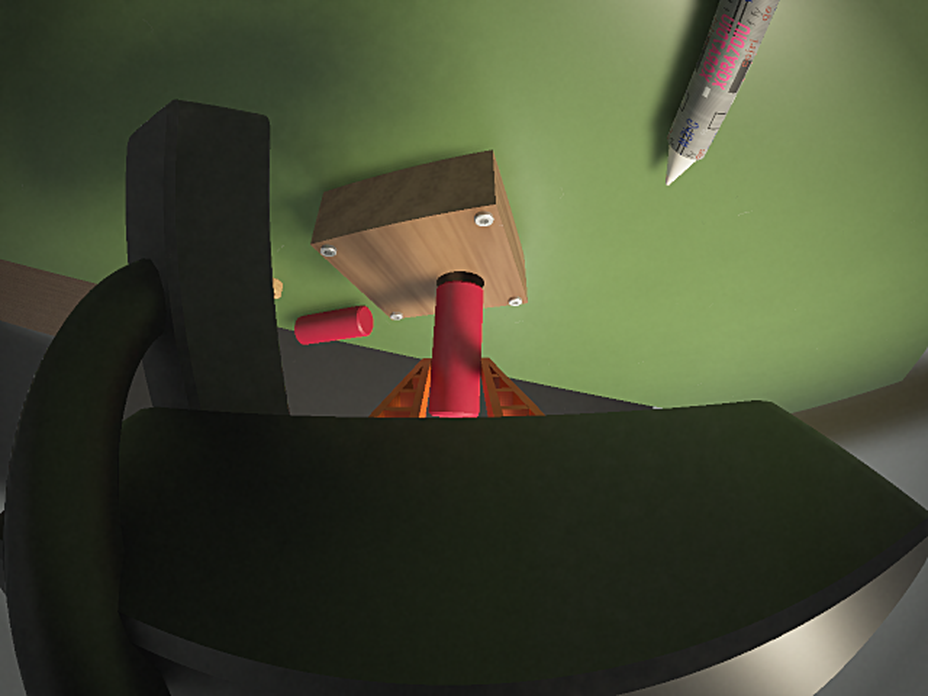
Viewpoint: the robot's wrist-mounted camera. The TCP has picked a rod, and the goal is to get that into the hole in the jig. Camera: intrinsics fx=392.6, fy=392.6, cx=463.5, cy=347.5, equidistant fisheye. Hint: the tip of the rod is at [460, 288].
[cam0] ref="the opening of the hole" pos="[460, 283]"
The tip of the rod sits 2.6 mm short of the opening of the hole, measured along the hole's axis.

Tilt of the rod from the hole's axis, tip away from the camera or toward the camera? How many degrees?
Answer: 7° toward
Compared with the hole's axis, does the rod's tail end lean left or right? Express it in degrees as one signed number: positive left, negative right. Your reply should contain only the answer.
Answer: +2
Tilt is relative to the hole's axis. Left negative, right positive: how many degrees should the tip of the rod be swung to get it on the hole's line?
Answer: -2°
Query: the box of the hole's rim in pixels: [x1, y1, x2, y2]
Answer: [436, 271, 484, 294]
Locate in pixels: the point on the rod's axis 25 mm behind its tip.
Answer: [457, 343]
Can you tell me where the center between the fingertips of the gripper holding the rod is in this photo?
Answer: [455, 364]
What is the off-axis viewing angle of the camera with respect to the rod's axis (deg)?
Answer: 69
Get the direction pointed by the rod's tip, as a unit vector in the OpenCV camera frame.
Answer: [0.05, -0.97, 0.22]
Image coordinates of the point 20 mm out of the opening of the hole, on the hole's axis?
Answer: [459, 324]
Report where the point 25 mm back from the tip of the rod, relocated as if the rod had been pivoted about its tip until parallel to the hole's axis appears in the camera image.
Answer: [459, 341]
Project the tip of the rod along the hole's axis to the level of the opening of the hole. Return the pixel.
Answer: [460, 283]
